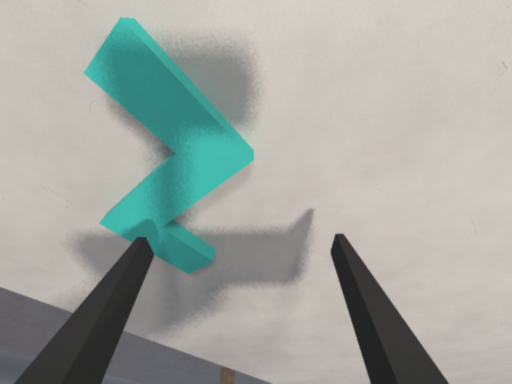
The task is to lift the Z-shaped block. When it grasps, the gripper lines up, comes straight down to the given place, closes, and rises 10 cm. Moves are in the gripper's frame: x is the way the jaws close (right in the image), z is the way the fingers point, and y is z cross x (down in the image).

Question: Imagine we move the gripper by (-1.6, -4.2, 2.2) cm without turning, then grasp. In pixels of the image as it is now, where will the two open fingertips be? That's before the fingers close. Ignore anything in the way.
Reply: (106, 153) and (301, 148)

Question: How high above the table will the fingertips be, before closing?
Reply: 0.7 cm

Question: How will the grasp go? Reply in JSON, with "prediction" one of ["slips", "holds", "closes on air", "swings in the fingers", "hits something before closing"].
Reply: {"prediction": "holds"}

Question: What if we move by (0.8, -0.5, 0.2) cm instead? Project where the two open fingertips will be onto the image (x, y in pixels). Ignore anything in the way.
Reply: (164, 235) and (349, 232)

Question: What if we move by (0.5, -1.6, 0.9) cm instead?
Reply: (156, 209) and (343, 206)

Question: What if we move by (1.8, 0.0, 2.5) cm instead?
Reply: (196, 211) and (351, 208)

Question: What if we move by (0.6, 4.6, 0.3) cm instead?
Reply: (184, 286) and (327, 284)

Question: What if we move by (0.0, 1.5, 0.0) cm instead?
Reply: (158, 262) and (327, 259)
